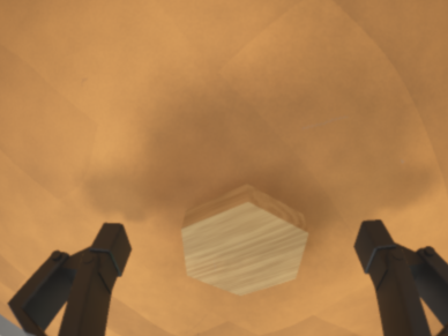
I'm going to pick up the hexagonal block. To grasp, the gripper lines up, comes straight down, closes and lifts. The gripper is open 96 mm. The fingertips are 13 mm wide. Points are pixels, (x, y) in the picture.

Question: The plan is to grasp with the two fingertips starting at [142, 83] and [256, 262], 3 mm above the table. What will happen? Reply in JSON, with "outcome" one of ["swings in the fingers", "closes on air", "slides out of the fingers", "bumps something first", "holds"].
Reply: {"outcome": "bumps something first"}
